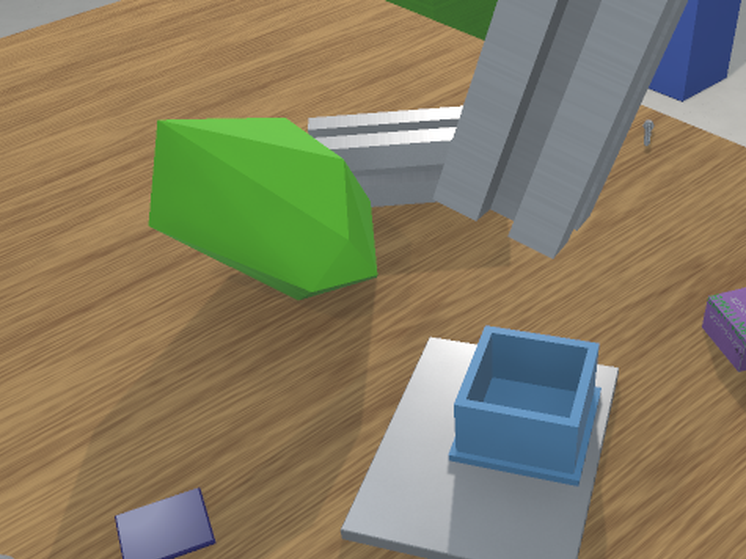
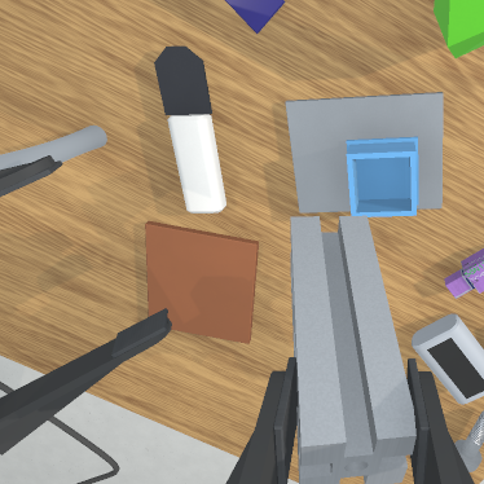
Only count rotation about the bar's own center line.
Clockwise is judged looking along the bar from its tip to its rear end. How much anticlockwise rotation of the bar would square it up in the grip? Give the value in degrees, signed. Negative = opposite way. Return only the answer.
-5
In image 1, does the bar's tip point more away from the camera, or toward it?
Away
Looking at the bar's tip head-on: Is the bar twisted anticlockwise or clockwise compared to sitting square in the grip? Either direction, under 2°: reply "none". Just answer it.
Anticlockwise
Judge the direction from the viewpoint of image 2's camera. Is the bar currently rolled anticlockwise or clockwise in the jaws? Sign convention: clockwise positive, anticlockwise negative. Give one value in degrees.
+5
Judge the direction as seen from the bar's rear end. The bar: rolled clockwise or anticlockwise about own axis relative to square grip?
Clockwise
